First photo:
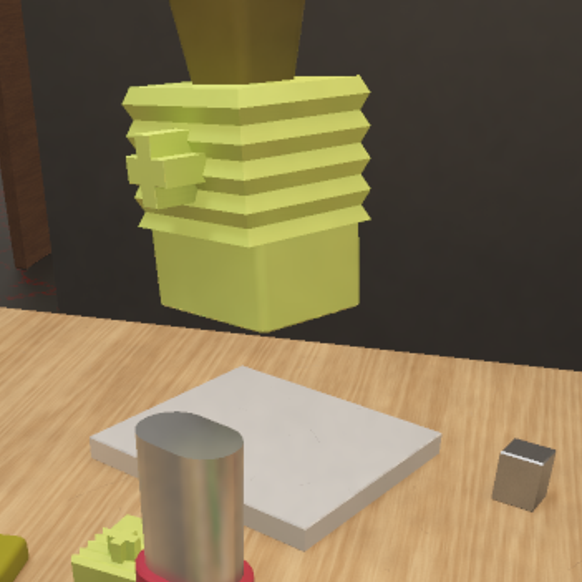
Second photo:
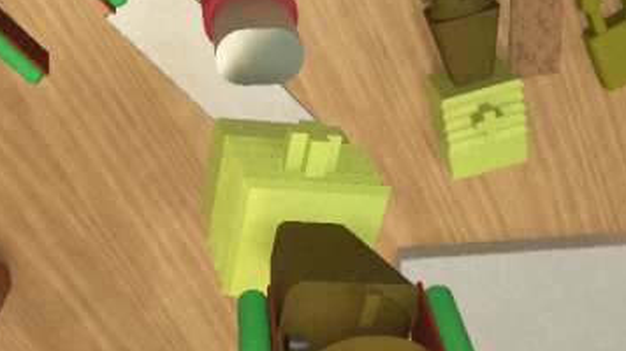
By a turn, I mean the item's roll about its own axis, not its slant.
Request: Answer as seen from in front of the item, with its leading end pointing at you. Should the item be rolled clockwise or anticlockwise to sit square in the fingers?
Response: Clockwise
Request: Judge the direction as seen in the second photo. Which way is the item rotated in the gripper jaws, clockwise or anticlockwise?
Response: Clockwise
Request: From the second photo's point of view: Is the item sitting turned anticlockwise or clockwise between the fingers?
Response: Clockwise
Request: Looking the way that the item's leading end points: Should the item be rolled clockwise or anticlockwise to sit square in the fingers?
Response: Anticlockwise
